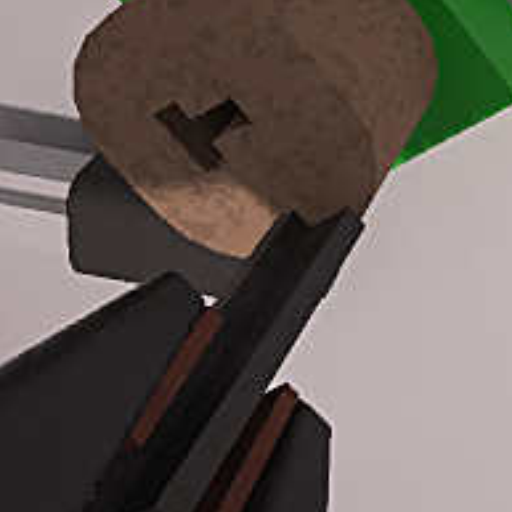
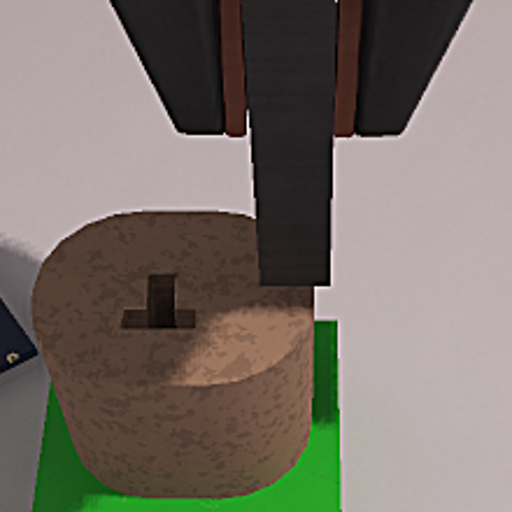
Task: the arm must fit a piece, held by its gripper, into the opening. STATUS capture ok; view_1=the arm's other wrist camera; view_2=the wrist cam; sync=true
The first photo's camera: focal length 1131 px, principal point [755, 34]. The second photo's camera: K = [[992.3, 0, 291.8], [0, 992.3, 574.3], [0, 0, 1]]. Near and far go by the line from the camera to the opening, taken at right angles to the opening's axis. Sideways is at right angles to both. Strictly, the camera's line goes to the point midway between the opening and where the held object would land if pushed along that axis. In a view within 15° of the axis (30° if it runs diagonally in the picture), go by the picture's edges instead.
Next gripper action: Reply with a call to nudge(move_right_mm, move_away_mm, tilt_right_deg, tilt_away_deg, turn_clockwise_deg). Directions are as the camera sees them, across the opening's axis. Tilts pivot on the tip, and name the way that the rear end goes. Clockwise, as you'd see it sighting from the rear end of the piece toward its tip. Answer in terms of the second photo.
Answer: nudge(-14.5, -2.4, 1, 1, 0)
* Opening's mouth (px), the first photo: [210, 127]
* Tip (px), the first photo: [328, 231]
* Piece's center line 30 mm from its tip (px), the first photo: [174, 466]
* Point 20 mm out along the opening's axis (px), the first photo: [95, 252]
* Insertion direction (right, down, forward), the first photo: [0.02, -0.42, 0.91]
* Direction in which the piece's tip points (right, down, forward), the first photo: [0.03, -0.42, 0.91]
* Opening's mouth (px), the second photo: [160, 300]
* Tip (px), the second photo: [295, 259]
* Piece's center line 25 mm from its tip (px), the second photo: [290, 38]
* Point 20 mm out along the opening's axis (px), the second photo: [132, 139]
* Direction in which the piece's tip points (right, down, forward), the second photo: [0.02, 0.45, 0.89]
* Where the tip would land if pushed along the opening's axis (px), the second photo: [295, 274]
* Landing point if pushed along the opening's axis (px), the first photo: [336, 219]

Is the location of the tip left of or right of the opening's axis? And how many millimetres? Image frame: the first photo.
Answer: Right, 14.6 mm
